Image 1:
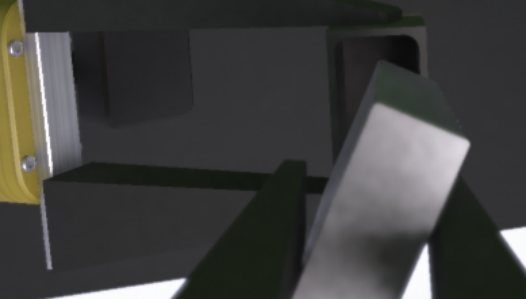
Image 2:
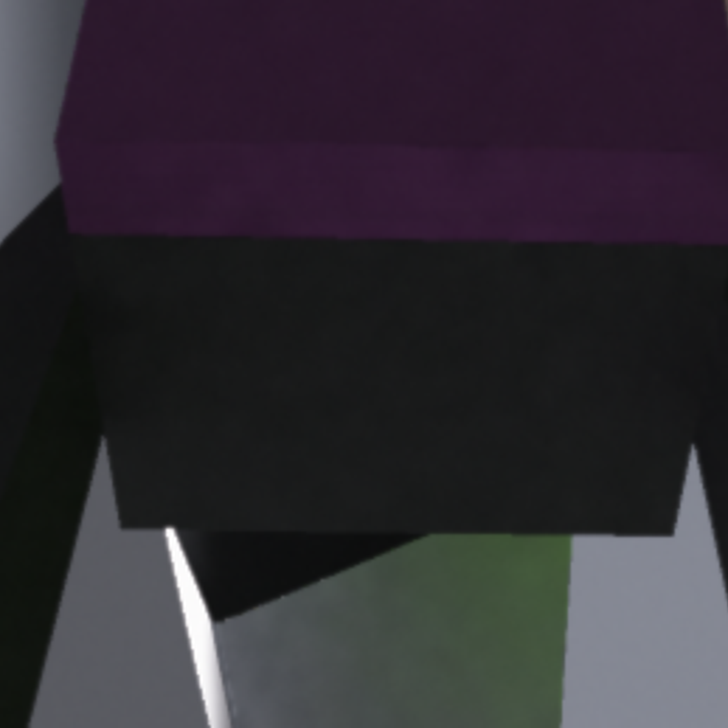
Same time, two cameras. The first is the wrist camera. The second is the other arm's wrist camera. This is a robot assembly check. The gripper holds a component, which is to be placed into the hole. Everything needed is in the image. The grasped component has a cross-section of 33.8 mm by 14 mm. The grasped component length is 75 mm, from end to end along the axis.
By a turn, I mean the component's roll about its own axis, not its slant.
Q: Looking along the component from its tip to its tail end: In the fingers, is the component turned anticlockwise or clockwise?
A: Anticlockwise

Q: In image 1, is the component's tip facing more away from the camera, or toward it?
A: Away
